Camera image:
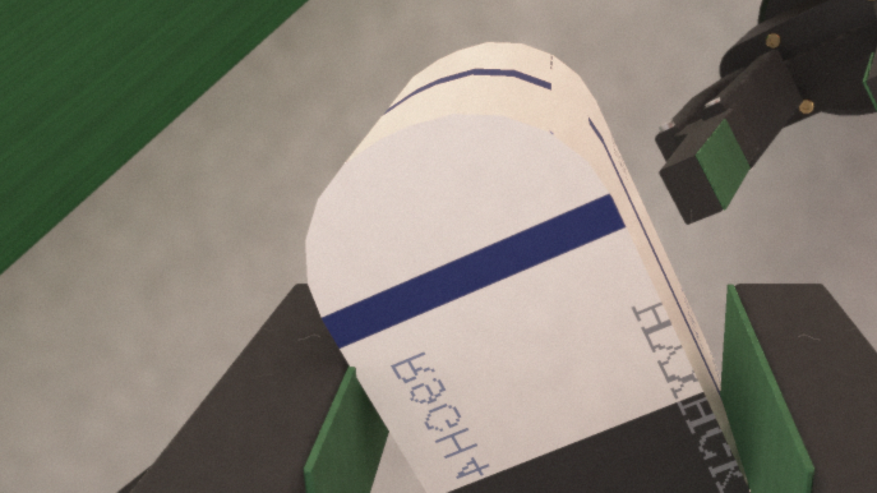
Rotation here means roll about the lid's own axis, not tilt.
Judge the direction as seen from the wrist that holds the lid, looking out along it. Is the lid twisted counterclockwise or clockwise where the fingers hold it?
counterclockwise

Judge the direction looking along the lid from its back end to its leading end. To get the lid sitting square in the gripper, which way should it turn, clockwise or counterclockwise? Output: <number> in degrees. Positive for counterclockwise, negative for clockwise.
-25
